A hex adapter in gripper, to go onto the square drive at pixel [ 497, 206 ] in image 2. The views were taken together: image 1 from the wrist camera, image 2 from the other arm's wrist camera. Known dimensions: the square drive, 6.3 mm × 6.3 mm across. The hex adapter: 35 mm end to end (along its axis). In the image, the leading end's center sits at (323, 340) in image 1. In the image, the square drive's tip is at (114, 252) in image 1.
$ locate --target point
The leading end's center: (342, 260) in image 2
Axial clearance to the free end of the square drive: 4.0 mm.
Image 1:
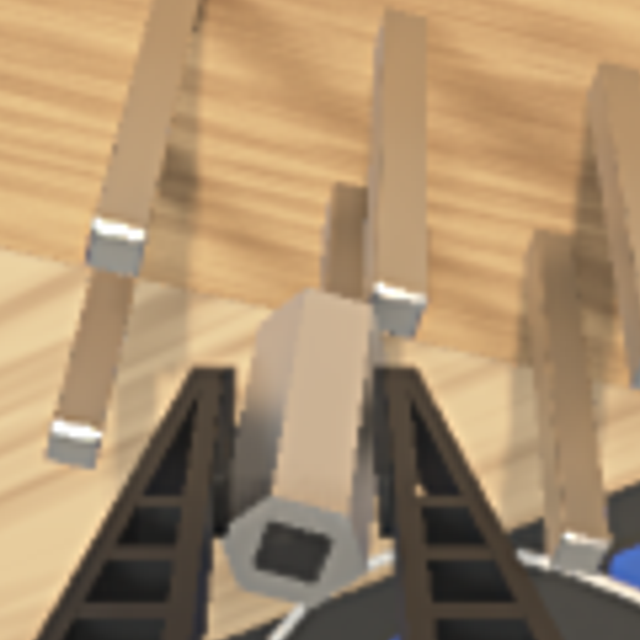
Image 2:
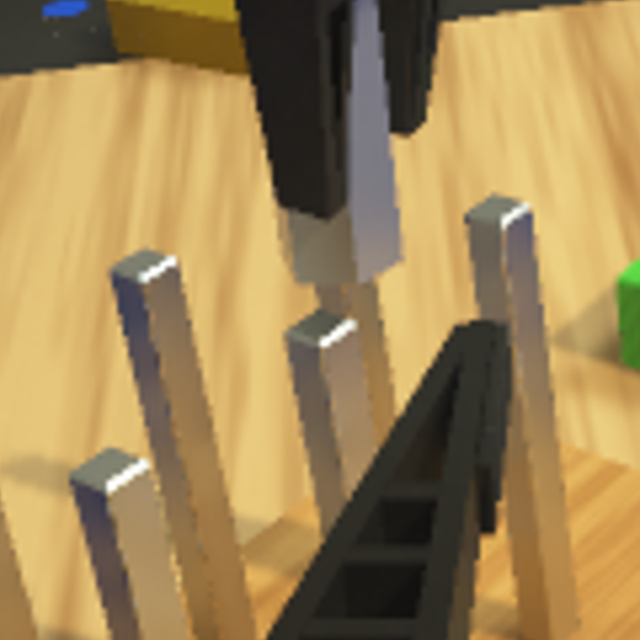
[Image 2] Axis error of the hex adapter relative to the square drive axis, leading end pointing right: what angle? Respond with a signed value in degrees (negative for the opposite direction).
-2

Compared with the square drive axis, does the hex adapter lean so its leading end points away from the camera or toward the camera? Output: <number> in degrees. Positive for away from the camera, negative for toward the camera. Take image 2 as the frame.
-1

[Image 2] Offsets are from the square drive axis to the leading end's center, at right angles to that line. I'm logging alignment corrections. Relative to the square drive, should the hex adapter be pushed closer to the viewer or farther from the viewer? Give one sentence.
It should be pushed farther from the viewer.
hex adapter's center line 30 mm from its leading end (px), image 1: (297, 519)
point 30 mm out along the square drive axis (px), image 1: (71, 425)
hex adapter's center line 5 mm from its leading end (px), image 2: (338, 223)
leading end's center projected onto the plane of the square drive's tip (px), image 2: (347, 290)
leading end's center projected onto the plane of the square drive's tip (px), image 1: (325, 318)

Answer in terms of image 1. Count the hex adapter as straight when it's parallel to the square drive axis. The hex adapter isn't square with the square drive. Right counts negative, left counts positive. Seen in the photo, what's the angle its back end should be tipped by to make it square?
-3°

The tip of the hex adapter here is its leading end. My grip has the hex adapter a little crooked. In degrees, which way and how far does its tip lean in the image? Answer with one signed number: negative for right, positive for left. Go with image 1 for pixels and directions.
-3°
